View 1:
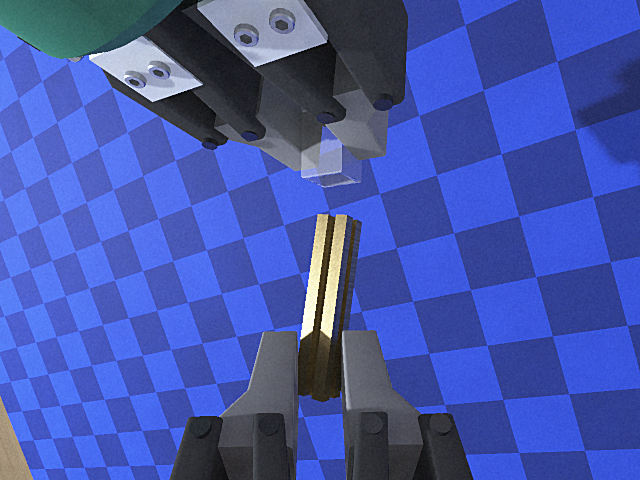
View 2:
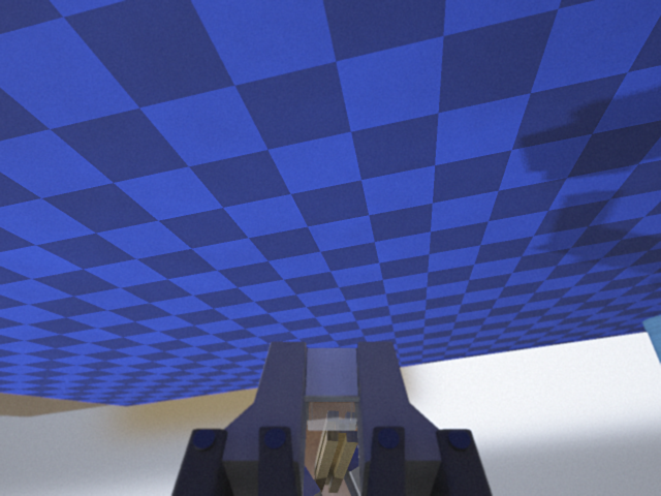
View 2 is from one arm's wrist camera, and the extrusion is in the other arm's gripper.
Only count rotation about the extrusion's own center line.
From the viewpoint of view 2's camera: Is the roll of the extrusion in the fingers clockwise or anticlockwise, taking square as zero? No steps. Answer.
clockwise

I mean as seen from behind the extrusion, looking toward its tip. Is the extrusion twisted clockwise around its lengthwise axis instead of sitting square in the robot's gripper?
no

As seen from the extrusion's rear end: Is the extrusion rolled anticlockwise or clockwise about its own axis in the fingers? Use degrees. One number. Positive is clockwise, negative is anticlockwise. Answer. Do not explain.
-31
